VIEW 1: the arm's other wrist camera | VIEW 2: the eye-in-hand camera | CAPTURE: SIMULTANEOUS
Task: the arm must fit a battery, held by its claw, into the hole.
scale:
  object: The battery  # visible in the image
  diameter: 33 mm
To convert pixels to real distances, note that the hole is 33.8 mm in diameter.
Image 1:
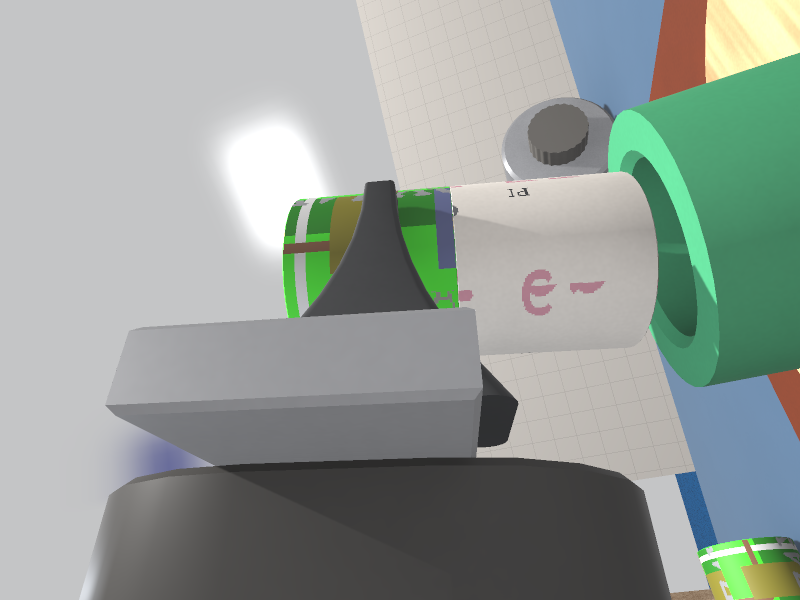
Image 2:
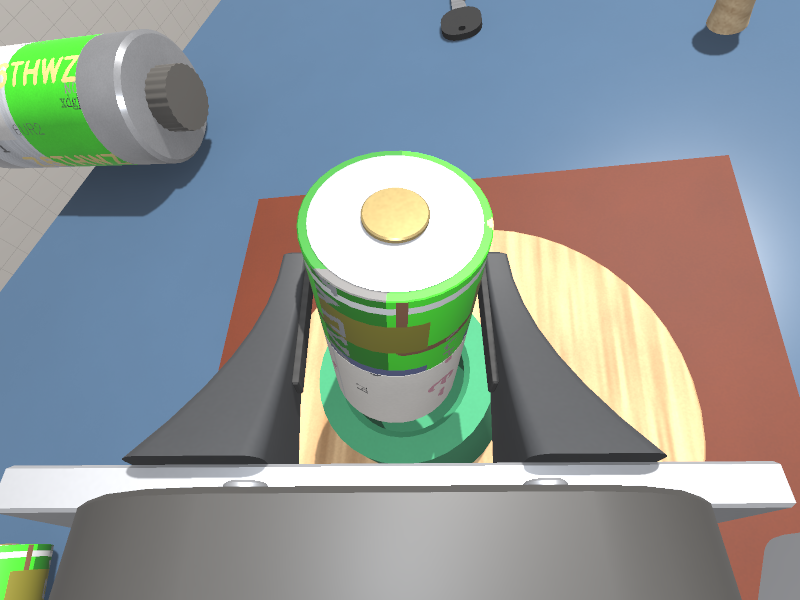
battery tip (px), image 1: (621, 260)
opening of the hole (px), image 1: (652, 250)
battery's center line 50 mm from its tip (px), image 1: (362, 278)
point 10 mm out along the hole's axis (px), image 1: (596, 264)
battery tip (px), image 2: (395, 364)
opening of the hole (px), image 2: (404, 370)
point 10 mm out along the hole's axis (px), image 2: (396, 359)
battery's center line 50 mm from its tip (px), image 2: (395, 256)
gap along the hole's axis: 5.3 mm
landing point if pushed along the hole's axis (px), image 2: (400, 370)
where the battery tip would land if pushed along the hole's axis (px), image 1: (651, 252)
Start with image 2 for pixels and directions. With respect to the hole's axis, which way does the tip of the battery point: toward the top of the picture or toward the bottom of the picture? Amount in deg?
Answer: down, 5 deg
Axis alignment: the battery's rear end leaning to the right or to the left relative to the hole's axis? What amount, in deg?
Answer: right, 13 deg
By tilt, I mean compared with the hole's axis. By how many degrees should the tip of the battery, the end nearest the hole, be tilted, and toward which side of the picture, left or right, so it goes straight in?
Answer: 13° to the right
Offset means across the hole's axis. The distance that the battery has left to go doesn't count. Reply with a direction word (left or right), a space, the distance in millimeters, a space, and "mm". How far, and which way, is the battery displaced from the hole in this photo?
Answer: left 1.2 mm
